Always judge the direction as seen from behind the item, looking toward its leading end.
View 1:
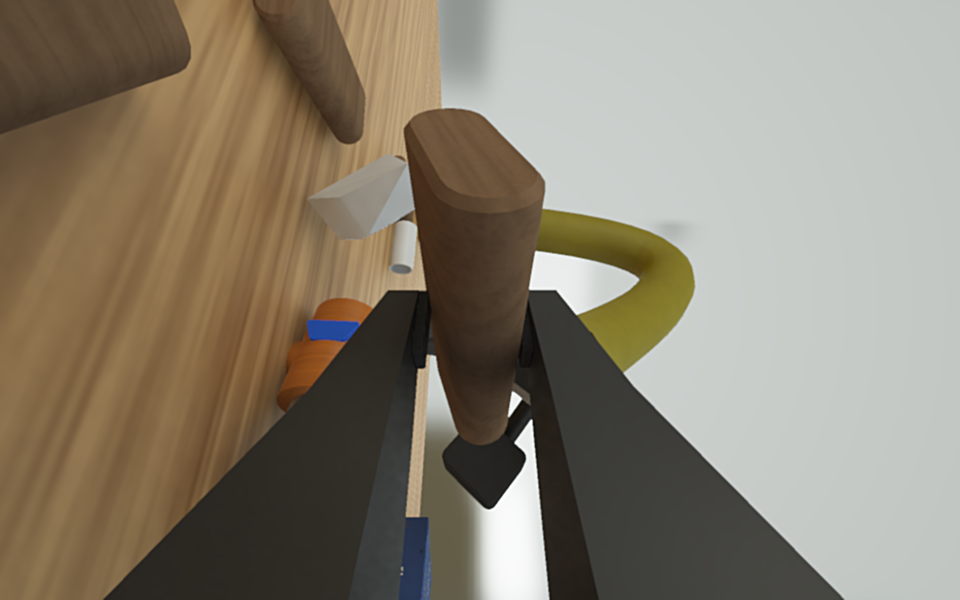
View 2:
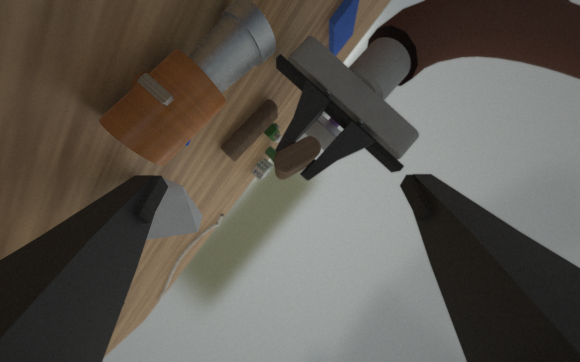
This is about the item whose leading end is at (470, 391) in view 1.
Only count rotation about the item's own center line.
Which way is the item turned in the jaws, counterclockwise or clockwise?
counterclockwise
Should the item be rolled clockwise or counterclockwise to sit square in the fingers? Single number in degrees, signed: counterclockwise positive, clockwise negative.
-18
